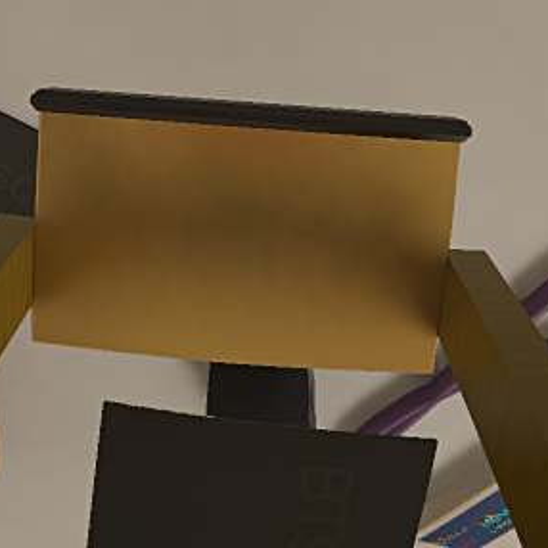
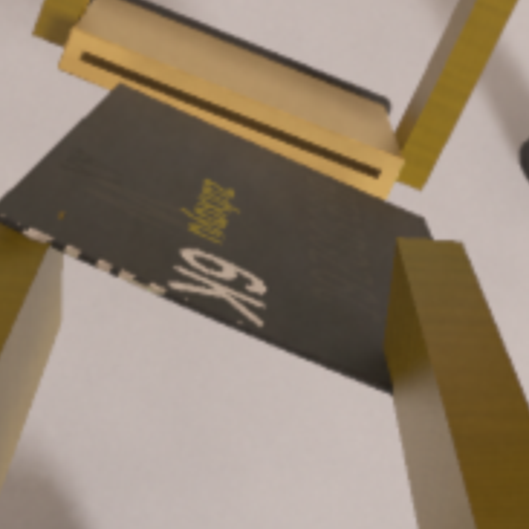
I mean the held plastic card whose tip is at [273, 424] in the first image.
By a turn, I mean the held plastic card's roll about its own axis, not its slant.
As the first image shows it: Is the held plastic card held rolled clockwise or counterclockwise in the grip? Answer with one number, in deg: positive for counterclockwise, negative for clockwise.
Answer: +20

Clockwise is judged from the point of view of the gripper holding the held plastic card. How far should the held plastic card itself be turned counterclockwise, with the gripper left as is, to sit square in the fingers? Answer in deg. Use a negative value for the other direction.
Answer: +20

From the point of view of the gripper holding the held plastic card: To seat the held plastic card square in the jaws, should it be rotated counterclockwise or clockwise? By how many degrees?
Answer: 20° counterclockwise
